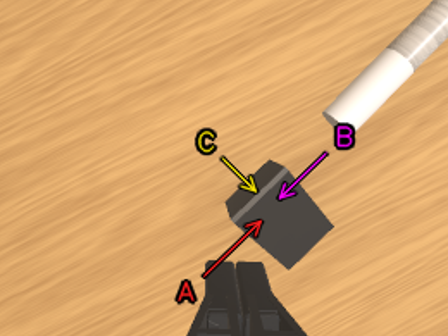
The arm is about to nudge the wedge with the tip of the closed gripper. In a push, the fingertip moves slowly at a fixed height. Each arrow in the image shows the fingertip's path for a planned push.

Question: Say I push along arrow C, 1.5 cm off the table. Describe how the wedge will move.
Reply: It slides along with almost no turn.
